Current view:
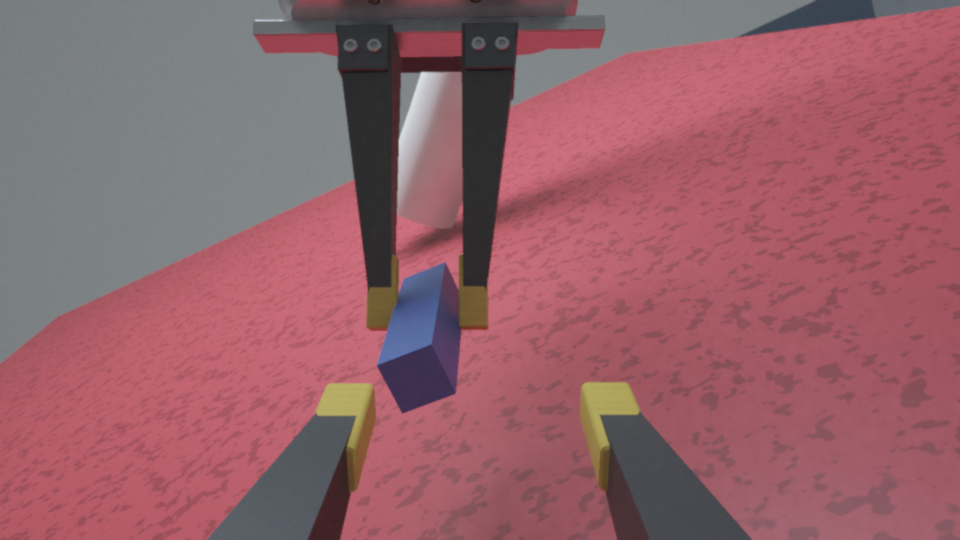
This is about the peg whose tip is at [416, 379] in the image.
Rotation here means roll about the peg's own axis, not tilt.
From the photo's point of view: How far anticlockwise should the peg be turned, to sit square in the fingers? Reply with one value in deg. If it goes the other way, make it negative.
-22

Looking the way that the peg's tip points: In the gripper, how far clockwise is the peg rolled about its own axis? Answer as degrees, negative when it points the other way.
22

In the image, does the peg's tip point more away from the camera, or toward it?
Toward
